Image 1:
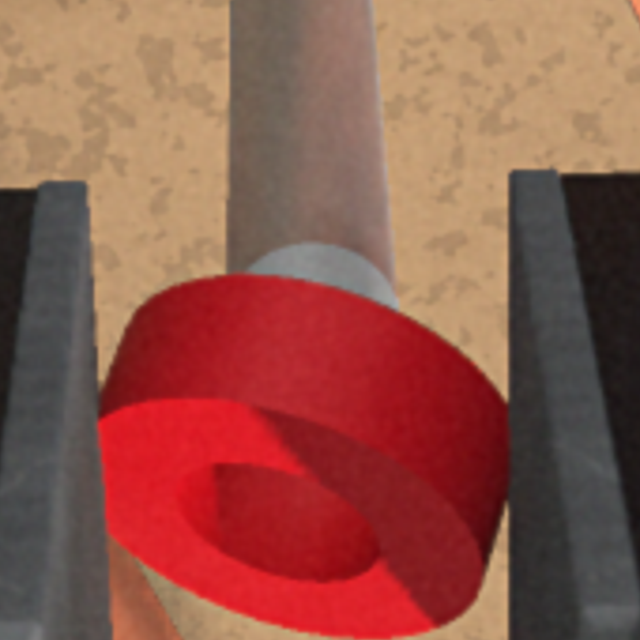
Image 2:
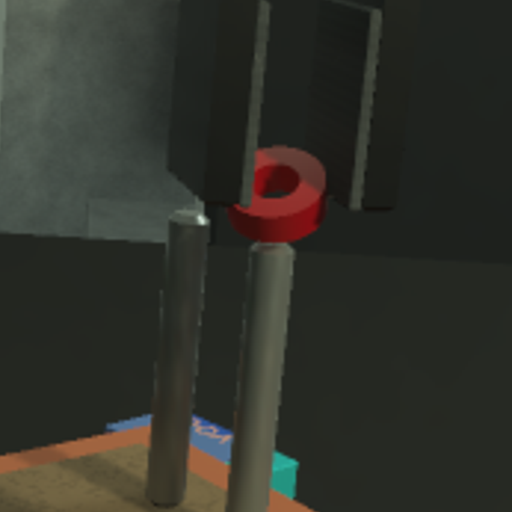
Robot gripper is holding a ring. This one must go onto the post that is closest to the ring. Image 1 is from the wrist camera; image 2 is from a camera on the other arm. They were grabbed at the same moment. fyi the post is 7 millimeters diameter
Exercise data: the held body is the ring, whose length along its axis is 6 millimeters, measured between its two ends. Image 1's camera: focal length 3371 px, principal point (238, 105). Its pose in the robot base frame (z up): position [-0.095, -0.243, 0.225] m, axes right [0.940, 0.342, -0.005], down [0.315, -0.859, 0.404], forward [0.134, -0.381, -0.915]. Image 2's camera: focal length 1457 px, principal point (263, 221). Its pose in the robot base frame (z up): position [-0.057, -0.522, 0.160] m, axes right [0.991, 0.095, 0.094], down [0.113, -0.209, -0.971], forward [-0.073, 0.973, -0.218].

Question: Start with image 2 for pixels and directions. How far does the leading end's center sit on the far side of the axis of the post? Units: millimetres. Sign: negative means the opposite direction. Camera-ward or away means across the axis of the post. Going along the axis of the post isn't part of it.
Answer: +0.3
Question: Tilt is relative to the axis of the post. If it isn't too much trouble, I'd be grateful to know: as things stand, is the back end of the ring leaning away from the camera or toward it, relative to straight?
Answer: Toward
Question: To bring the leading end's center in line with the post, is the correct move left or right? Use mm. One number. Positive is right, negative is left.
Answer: -0.2
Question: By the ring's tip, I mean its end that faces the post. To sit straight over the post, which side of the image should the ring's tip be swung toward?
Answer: Left
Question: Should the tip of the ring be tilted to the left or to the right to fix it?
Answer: The tip should be tilted to the left.
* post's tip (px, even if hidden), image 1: (312, 336)
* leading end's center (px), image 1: (321, 395)
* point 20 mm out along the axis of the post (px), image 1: (321, 609)
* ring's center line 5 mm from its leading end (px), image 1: (283, 505)
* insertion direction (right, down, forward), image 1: [0.01, -0.40, 0.91]
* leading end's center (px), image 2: (277, 208)
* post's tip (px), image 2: (273, 242)
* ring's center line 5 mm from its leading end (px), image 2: (275, 185)
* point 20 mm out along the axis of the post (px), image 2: (285, 115)
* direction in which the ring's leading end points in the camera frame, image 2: [0.09, 0.71, 0.70]
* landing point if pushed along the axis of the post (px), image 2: (274, 241)
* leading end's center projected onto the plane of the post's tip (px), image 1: (319, 330)
